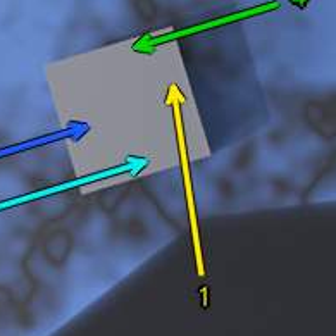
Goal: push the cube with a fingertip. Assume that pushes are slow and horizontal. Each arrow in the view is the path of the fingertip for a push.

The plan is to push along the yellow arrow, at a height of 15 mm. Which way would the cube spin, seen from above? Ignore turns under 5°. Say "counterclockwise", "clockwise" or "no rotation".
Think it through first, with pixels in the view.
The push goes from (201, 273) to (173, 87).
In the view, it goes mostly up.
The center of mass is at (130, 111).
The push's line passes right of the center of mass.
Pushing up, right of the center of mass, turns it counterclockwise.
Answer: counterclockwise
